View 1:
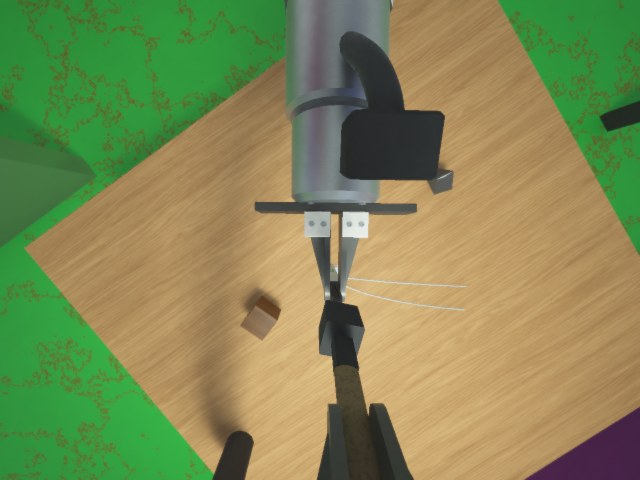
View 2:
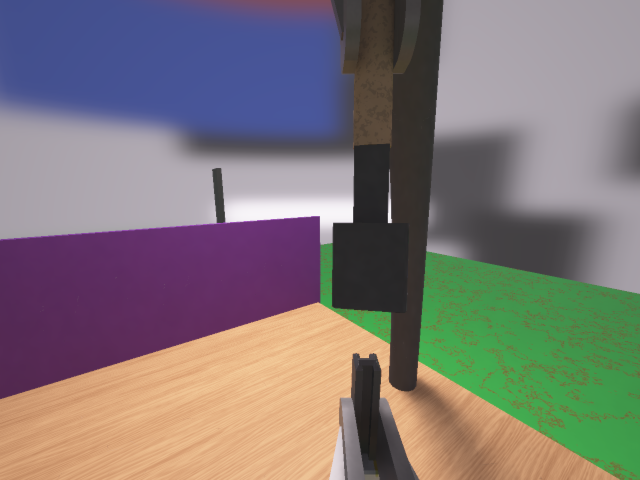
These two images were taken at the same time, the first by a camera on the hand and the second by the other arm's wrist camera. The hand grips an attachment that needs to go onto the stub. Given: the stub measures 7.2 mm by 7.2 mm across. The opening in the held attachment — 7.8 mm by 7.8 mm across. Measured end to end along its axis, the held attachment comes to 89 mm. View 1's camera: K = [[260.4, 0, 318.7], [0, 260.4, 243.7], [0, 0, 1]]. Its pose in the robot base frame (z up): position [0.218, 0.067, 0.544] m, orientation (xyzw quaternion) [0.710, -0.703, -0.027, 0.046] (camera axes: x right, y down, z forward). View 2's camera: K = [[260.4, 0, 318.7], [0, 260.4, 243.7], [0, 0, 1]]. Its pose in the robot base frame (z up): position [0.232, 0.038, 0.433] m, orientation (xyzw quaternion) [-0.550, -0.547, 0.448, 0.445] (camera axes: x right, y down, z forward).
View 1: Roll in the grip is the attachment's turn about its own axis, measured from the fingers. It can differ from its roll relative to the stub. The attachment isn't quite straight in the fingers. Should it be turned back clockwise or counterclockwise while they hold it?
It should be turned back counterclockwise, 12 degrees.

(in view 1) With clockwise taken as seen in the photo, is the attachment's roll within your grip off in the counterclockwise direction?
No

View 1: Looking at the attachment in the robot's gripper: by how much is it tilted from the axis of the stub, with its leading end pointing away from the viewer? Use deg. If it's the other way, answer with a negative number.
-10

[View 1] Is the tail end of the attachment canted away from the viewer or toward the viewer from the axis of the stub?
Away

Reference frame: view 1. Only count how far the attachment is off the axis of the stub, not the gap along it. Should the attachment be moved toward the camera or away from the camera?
toward the camera

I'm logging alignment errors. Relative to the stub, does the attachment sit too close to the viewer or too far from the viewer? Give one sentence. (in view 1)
It sits too far from the viewer.

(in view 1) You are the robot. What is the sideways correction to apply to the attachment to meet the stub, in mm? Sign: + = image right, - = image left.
+1.8 mm

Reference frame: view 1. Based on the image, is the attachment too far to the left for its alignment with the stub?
Yes

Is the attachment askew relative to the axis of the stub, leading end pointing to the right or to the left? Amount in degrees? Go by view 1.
Right, 3 degrees

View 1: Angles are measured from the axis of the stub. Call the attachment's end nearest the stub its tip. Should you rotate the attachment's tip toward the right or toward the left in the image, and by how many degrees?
Toward the left, 3°

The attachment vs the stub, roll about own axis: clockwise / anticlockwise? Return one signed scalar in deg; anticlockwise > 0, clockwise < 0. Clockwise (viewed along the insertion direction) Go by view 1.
-12

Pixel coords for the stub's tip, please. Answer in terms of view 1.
[336, 302]

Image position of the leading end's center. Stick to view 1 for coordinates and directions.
[338, 317]

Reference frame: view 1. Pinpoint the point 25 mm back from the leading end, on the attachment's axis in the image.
[342, 344]

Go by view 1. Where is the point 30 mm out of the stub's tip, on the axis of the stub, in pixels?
[341, 319]

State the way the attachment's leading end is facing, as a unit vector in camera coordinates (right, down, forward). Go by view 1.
[-0.01, -0.24, 0.97]

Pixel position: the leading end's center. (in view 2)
[368, 300]

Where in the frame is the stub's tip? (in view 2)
[366, 358]

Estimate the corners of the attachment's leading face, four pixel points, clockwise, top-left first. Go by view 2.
[340, 291], [399, 294], [407, 313], [330, 308]

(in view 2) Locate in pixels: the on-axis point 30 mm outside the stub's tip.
[371, 259]

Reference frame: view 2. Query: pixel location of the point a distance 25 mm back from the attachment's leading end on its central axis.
[370, 213]

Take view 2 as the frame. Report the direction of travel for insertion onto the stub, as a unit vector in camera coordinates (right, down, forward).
[0.00, 0.97, 0.24]

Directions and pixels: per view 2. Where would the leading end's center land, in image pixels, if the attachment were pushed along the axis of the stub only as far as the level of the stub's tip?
[366, 350]

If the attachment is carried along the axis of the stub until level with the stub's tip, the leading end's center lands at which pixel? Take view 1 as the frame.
[335, 308]
